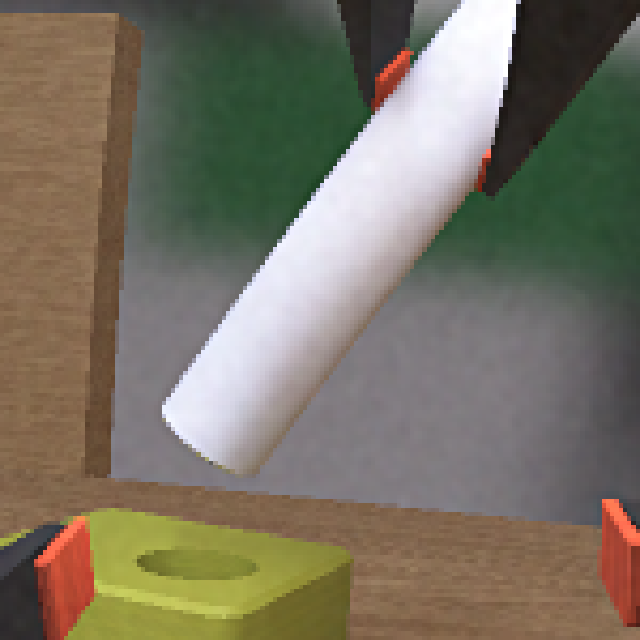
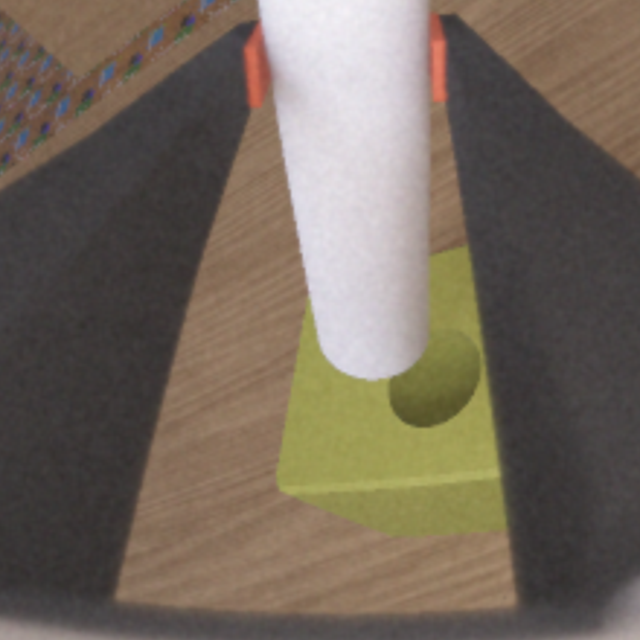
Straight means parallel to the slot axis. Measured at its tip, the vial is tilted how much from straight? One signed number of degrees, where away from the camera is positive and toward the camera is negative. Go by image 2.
+23.5°
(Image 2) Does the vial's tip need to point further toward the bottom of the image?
No
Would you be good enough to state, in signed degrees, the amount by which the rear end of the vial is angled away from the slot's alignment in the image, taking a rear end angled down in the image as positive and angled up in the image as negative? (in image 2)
-22.9°
